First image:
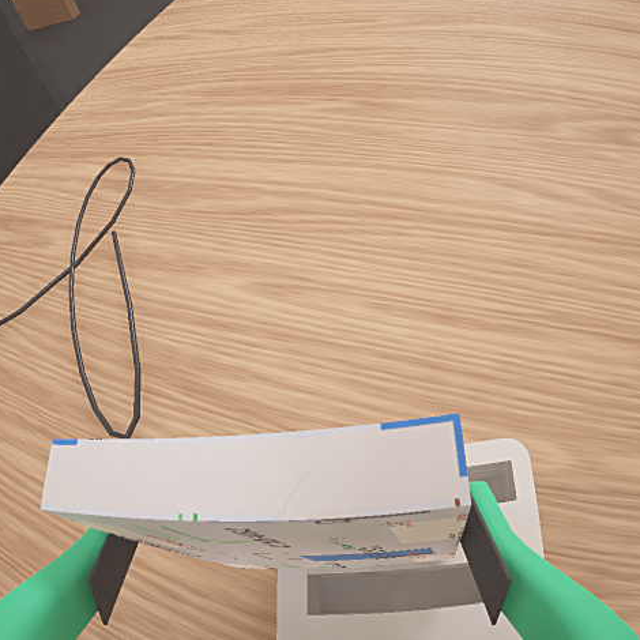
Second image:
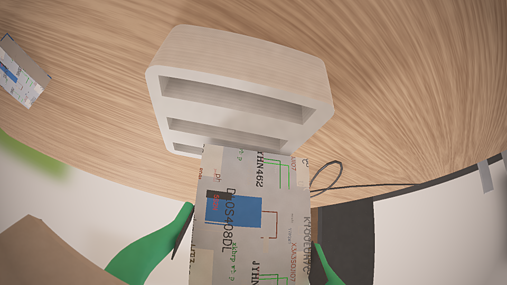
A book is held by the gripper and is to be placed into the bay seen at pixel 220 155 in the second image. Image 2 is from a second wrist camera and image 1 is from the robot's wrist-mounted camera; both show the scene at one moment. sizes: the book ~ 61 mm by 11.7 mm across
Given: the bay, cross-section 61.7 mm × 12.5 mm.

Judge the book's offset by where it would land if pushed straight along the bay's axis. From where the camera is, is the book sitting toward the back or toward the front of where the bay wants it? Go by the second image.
front

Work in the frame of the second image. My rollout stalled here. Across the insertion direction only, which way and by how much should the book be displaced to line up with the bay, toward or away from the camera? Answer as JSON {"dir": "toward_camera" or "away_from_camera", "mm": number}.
{"dir": "away_from_camera", "mm": 12.3}

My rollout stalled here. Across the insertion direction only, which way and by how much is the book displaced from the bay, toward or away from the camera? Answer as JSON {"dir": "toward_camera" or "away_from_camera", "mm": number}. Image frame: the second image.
{"dir": "toward_camera", "mm": 12.3}

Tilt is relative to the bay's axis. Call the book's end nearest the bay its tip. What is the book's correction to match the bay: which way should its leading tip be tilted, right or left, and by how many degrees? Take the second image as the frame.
Right, 2 degrees

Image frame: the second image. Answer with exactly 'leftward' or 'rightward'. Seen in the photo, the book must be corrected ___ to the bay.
leftward

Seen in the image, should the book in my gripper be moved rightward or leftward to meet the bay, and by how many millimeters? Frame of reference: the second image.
Leftward, 21.5 mm

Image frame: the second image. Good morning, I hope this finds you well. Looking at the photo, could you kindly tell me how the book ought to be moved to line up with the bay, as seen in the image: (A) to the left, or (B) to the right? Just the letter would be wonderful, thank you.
A
